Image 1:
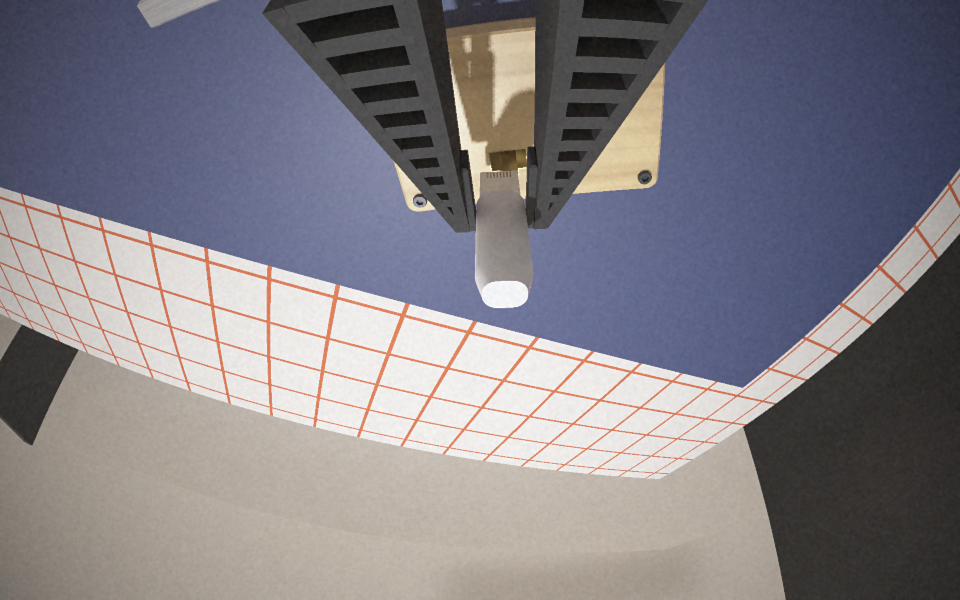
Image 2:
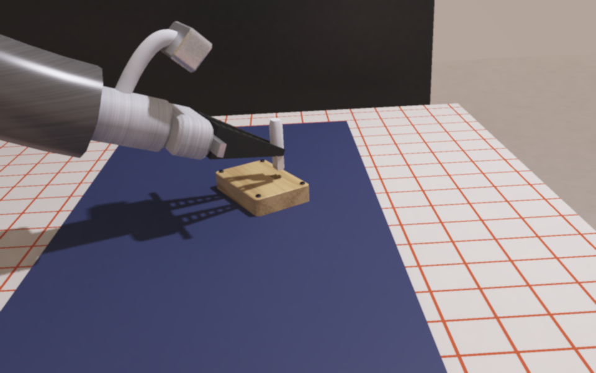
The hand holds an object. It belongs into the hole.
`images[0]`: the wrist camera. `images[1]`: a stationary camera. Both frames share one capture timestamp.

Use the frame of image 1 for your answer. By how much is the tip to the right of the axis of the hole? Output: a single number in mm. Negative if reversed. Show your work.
Tip at (499, 180), hole at (508, 160)
Gap along the axis ≈ 9.5 mm
Pushed straight in, it lands at (498, 165)
Its miss has a component of 10.5 px to the left
Scale that way ≈ 3.03 px/mm
Offset = 10.5 / 3.03 = 3.5 mm
Answer: -3.5
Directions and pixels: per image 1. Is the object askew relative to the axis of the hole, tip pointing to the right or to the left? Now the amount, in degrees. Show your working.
Tip at (499, 180)
50 mm back along its center line: (504, 293)
If it were straight, that would be at (504, 293)
The difference has a component of 0.0 px to the left
At about 4.41 px/mm, that's 0.0 / 4.41 = 0.0 mm
Its tail end leans asin(0.0 / 50) = 0° that way
Answer: 0°
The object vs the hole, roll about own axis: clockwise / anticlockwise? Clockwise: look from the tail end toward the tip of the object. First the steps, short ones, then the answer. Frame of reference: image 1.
Across its tip, its midline runs from (480, 180) to (517, 179)
Matched to the hole, that would run from (480, 182) to (517, 177)
So it's rolled about 5° clockwise
Answer: clockwise
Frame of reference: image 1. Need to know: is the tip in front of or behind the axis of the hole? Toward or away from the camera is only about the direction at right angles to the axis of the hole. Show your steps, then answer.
Image 1: tip at (499, 180), hole at (508, 160)
Image 2: tip at (278, 168), hole at (275, 176)
Let g be the gap along the axis, d the offset away from image 1's camera, and s the offset to the right in image 1
s ≈ -3.5 mm
In image 1 it looks 6.0 mm out along the axis: 0.47 g + 0.88 d + 0.02 s = 6.0
In image 2 it looks 8.0 mm out along the axis: 0.93 g + 0.16 d + 0.33 s = 8.0
Solving: g = 9.5 mm, d = 1.8 mm
Answer: behind
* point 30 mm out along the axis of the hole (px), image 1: (513, 211)
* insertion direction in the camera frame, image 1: [0.01, -0.72, 0.69]
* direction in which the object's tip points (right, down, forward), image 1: [0.01, -0.72, 0.69]
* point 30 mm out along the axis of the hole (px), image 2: (273, 148)
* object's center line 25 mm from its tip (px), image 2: (276, 144)
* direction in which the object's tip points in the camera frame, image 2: [0.04, 0.92, 0.39]
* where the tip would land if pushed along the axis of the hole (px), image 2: (278, 177)
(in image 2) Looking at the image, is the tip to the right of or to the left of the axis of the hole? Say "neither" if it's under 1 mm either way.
right
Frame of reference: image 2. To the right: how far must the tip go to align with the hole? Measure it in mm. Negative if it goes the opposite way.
-3.1
